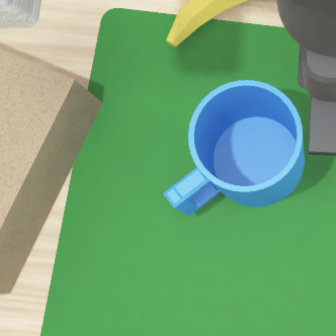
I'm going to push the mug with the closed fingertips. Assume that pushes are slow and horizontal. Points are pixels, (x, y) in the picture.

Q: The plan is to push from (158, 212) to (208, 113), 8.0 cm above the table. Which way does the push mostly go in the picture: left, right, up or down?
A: up

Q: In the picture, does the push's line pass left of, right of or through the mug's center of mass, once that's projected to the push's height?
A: Left of it

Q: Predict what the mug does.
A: It slides, and turns clockwise by about 35° (seen from above).
